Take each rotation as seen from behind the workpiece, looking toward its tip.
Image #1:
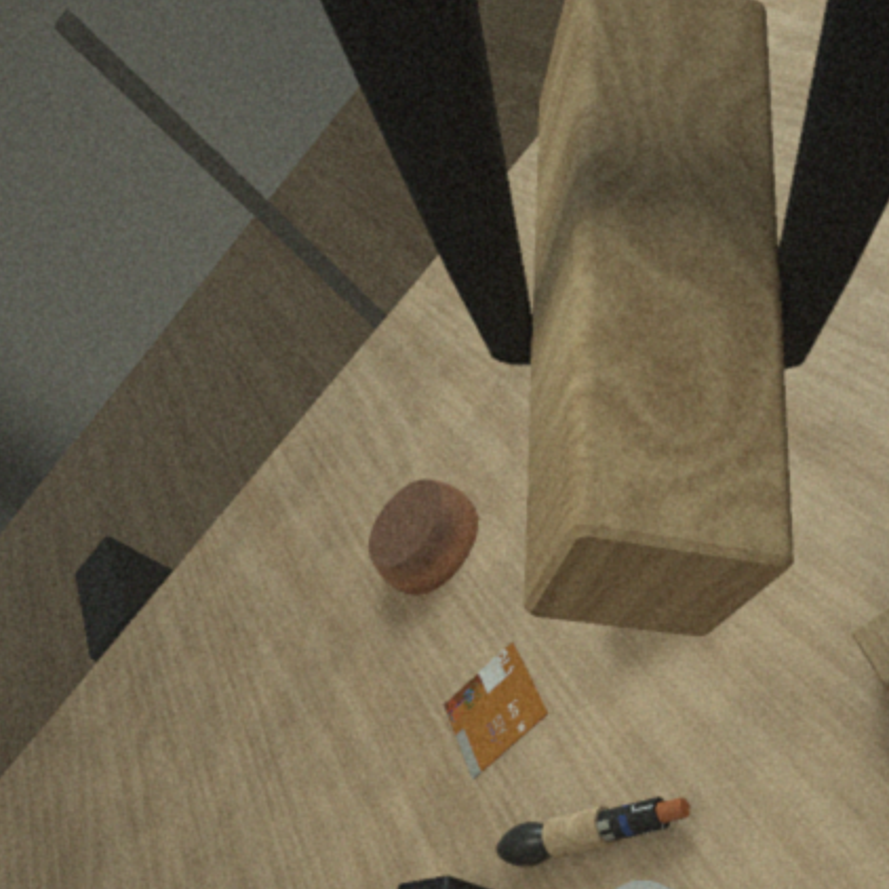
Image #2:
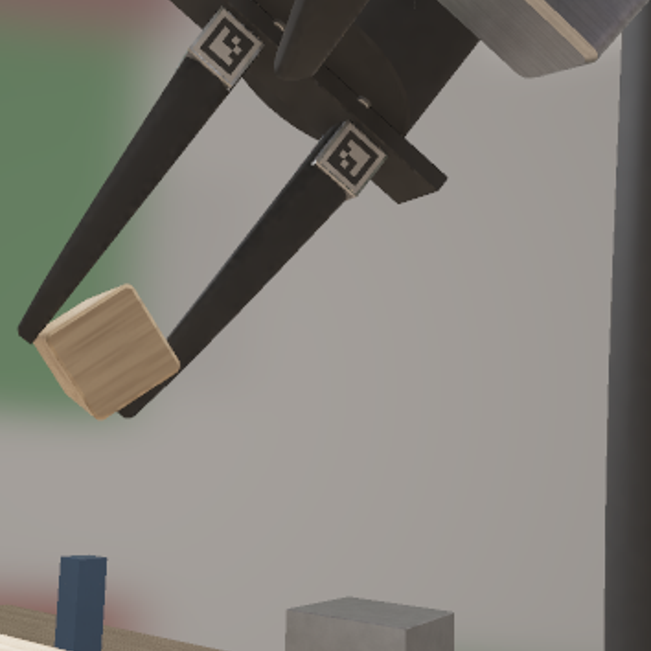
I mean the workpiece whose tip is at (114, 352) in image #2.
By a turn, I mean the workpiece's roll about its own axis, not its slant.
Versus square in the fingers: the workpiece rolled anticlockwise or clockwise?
Anticlockwise
